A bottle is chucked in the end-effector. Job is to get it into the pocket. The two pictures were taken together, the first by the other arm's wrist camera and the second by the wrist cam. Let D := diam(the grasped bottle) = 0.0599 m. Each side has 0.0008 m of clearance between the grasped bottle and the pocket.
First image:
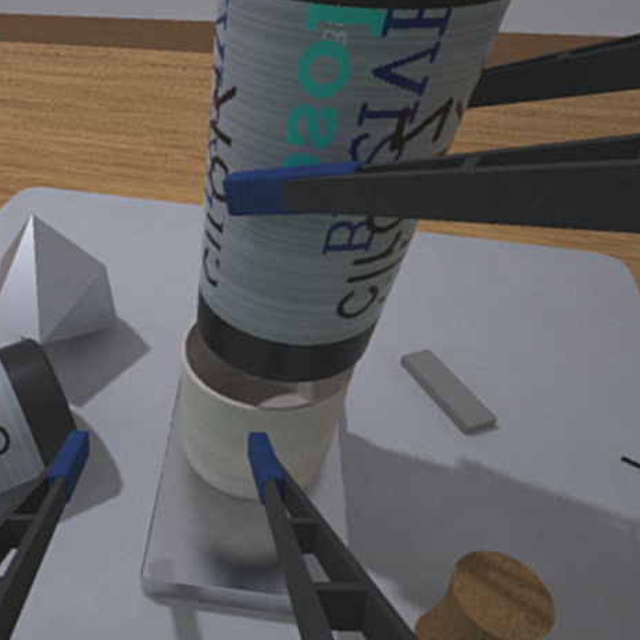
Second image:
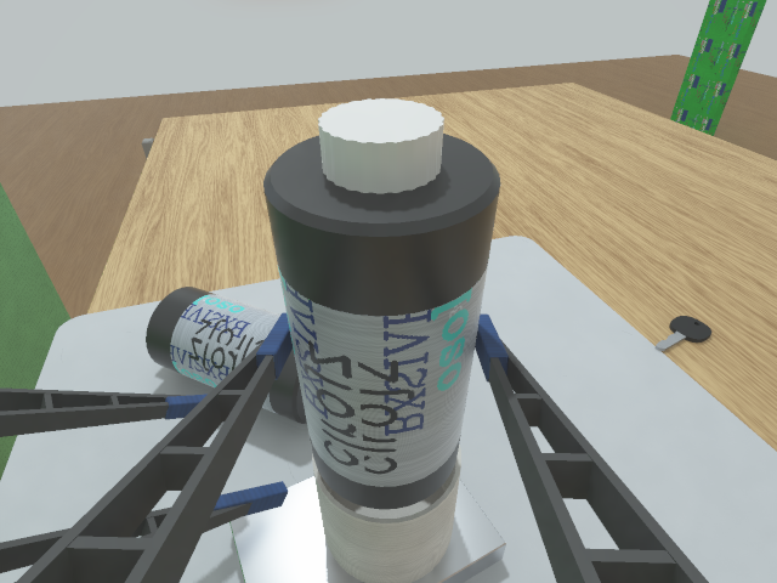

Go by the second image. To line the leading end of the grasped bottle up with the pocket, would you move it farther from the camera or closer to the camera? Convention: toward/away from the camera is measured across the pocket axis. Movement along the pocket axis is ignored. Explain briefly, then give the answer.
The second image: lower end at [385, 440], pocket at [386, 450]
The first image: lower end at [280, 324], pocket at [266, 347]
Let g be the gap along the axis, d the offset away from the second image's camera, and s the offset to the right in the second image
s ≈ -0.6 mm
In the second image it looks 3.9 mm out along the axis: 0.58 g + 0.82 d = 3.9
In the first image it looks 3.9 mm across the axis (right is positive): -0.92 d + 0.39 s = 3.9
Solving: g = 13.1 mm, d = -4.5 mm
Answer: Farther

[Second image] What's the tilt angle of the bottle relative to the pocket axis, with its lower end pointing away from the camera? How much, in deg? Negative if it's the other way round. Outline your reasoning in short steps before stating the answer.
If it were straight, the bottle would be seen about 36° from end-on
It's seen about 33° from end-on
Its back end leans 36 - 33 = 3° closer to the camera, so its lower end points farther from the camera
Answer: 3

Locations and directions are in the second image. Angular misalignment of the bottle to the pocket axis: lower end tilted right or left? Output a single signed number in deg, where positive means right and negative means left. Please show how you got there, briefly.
Lower end at [385, 440]
50 mm back along its center line: [384, 357]
If it were straight, that would be at [383, 352]
The difference has a component of 0.6 px right
At about 2.85 px/mm, that's 0.6 / 2.85 = 0.2 mm
Its back end leans asin(0.2 / 50) = 0° that way
Answer: 0
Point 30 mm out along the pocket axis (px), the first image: [275, 279]
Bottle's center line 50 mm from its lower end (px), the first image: [311, 188]
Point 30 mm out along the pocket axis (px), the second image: [386, 404]
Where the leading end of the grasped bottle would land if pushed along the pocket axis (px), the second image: [385, 458]
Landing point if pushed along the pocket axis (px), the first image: [276, 352]
